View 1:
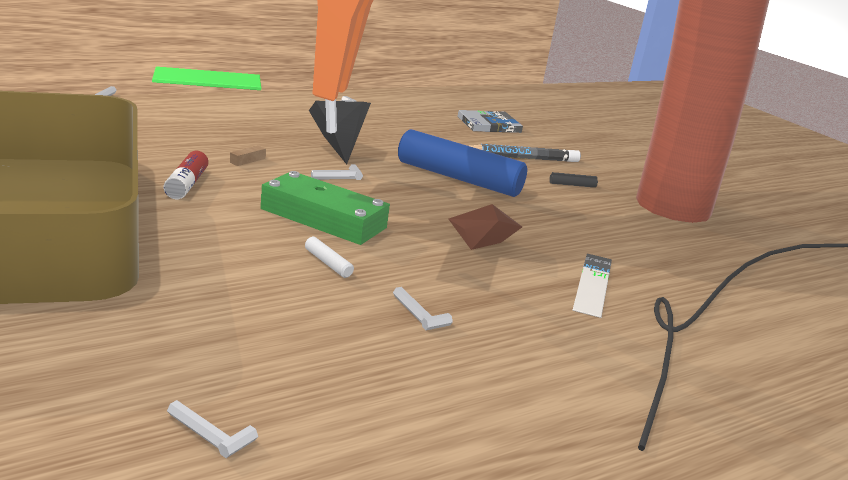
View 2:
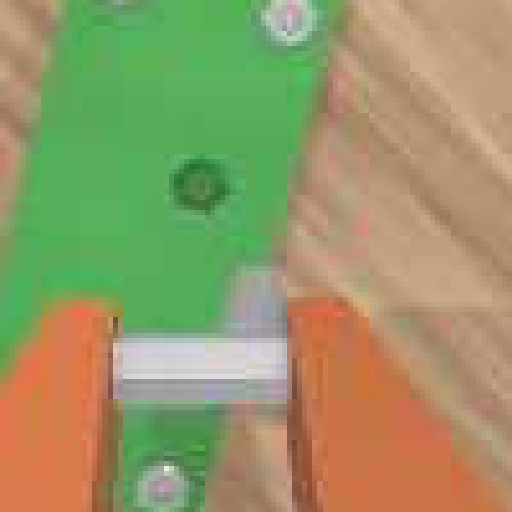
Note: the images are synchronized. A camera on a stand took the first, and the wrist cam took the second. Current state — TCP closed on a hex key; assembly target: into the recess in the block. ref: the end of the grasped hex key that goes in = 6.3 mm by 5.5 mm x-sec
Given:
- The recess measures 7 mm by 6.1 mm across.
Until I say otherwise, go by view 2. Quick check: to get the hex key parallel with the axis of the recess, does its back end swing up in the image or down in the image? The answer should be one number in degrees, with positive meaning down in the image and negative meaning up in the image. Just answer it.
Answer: 5.9
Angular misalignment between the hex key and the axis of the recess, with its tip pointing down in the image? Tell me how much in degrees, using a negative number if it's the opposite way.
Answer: 5.9
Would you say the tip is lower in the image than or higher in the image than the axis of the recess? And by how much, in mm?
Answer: lower, 2.6 mm
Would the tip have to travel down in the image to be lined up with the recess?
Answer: no
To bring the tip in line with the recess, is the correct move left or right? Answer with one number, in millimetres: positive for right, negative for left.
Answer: -4.7
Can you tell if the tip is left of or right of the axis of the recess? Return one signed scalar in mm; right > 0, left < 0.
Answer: 4.7
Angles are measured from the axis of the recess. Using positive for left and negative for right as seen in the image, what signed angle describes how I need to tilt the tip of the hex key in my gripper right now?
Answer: 4.5°
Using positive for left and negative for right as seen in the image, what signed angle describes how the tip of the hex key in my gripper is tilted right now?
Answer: -4.5°
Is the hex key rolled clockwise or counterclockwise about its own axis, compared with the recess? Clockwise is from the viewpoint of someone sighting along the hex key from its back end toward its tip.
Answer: counterclockwise
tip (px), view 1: (331, 131)
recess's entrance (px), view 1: (320, 188)
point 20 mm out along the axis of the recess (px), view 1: (323, 157)
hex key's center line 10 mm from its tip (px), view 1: (331, 116)
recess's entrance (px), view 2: (200, 188)
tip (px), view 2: (257, 294)
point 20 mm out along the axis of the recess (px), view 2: (206, 230)
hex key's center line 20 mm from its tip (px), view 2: (253, 336)
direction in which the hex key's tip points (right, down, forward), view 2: [0.04, -0.11, 0.99]
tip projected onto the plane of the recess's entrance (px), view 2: (238, 208)
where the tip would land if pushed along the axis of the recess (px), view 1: (326, 186)
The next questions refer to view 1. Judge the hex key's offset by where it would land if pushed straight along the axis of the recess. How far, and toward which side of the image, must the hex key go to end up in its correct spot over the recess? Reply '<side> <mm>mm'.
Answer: left 3.8mm
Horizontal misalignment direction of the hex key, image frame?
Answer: right
